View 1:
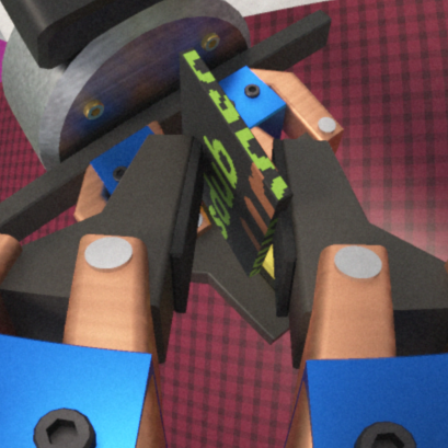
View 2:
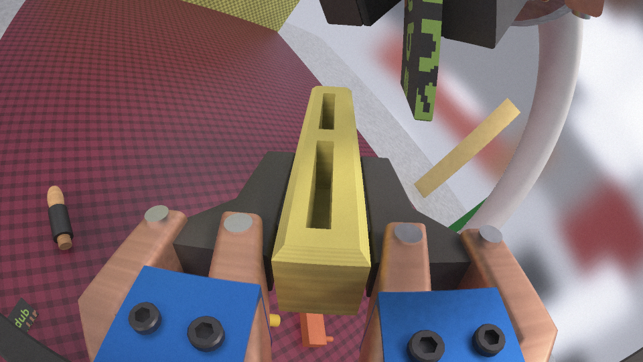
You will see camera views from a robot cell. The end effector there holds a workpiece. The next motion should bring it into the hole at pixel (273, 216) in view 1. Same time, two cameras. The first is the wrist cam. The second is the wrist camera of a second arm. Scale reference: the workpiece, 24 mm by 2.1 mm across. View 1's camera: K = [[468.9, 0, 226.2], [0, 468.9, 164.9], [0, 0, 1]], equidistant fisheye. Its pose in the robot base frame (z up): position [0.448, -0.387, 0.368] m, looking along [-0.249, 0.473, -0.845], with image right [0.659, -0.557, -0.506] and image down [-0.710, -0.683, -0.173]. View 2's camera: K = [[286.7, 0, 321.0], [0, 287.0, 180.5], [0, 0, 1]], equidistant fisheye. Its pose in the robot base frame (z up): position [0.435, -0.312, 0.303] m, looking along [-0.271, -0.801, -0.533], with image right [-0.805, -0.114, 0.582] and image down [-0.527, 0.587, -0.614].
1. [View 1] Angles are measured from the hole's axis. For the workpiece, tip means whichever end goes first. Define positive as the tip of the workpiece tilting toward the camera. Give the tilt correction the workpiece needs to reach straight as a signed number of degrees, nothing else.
4
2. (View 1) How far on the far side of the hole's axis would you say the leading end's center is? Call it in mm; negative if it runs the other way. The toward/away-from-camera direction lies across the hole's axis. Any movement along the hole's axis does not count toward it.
-7.7
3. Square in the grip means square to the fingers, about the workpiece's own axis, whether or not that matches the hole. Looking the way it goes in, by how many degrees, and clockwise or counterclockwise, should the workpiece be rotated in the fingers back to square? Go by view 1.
It should be rotated 32° clockwise back to square.
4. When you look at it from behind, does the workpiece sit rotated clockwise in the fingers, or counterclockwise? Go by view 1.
counterclockwise
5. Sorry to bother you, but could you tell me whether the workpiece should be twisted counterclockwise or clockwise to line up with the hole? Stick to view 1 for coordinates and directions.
Counterclockwise
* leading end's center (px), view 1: x=219, y=218
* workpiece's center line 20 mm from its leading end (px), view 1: x=225, y=164
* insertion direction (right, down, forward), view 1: [0.06, 0.54, 0.84]
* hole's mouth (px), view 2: x=322, y=175
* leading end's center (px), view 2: x=412, y=98
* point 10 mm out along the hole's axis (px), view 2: x=325, y=123
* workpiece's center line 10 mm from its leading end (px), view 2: x=417, y=32
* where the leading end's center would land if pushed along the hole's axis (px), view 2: x=395, y=180
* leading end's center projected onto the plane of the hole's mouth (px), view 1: x=224, y=250
